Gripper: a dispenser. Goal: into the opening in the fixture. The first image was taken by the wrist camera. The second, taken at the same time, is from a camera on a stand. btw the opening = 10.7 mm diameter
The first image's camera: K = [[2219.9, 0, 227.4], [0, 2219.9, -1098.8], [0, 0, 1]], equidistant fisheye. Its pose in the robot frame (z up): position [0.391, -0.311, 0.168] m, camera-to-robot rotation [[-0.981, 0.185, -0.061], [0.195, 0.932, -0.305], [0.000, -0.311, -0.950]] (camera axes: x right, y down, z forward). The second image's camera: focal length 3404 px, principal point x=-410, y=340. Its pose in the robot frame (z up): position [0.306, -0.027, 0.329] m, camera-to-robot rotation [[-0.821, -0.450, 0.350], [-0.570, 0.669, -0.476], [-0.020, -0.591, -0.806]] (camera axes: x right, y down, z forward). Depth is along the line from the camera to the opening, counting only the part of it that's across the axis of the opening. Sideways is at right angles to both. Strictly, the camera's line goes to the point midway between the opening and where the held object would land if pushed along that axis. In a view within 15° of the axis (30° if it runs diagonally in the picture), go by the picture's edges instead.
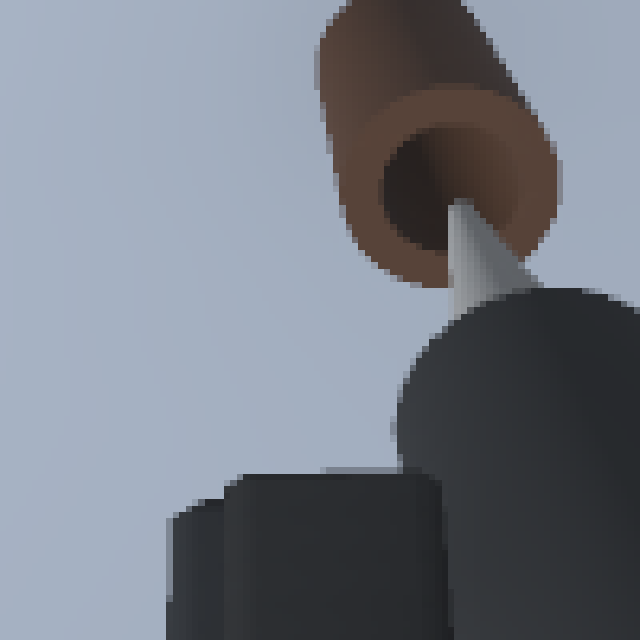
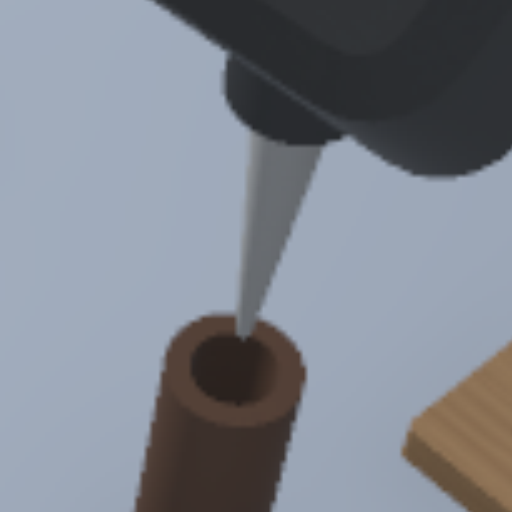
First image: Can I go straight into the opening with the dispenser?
Yes. It's lined up and straight, so guide it straight in.
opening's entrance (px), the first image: x=451, y=188
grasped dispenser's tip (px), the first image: x=460, y=212
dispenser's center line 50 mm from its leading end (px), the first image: x=559, y=457
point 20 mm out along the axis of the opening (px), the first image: x=480, y=260
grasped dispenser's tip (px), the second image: x=243, y=331
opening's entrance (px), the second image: x=234, y=368
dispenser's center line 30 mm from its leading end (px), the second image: x=279, y=171
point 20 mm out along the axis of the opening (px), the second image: x=257, y=267
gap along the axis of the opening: 7.4 mm
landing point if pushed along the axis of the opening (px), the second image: x=234, y=368
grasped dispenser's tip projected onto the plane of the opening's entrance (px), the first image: x=450, y=187
